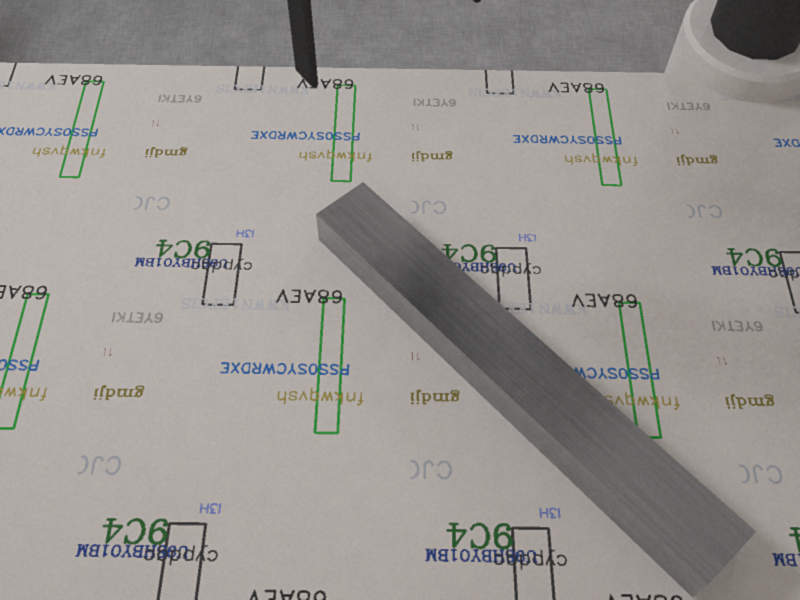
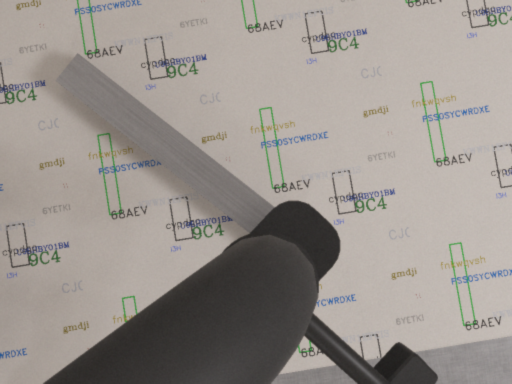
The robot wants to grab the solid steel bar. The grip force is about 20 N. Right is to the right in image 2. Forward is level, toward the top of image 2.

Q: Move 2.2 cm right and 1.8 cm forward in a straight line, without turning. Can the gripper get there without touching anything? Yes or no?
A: Yes
